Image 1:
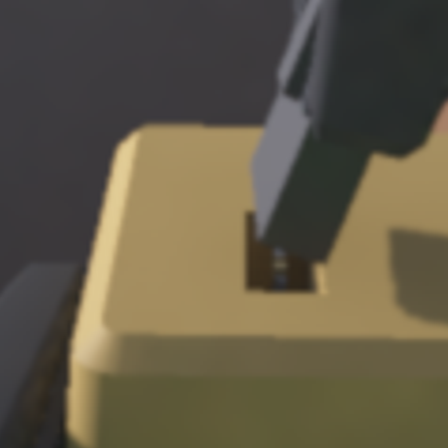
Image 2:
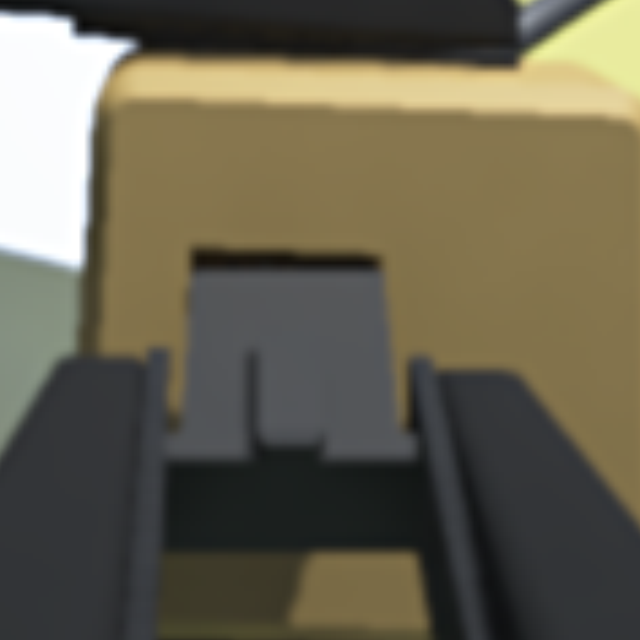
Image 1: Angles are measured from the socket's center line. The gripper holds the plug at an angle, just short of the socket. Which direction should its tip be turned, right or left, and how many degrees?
Right, 20 degrees

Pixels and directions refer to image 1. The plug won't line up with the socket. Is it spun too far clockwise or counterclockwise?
It's spun 3° too far counterclockwise.

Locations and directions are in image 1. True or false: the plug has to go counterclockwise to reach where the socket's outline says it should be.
False.

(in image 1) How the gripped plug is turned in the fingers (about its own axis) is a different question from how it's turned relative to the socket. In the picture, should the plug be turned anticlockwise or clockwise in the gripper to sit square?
clockwise
